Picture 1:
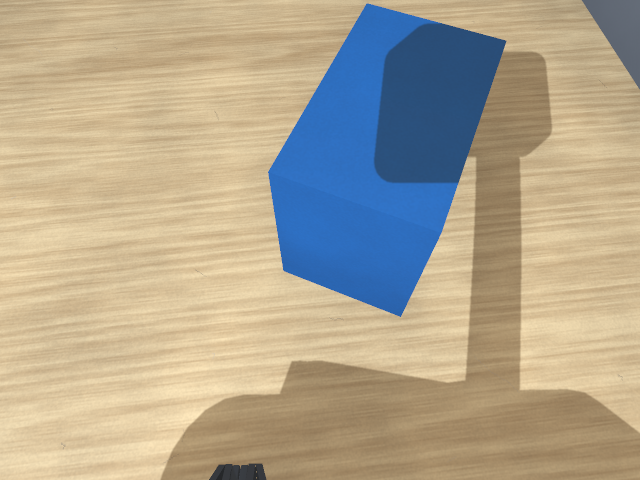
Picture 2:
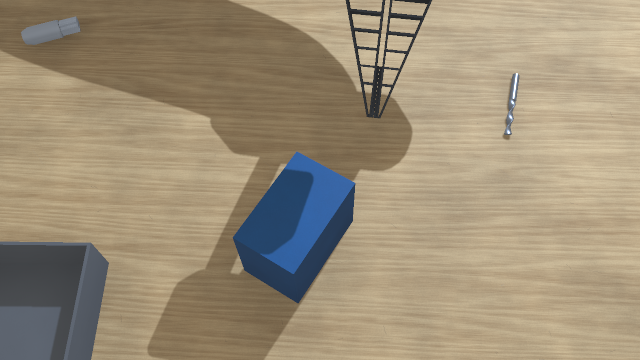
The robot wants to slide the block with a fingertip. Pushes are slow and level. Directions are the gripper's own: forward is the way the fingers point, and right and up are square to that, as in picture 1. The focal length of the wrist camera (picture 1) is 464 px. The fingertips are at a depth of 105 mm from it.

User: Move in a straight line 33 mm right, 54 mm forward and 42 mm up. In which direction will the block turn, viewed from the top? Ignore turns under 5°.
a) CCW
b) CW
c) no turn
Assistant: c
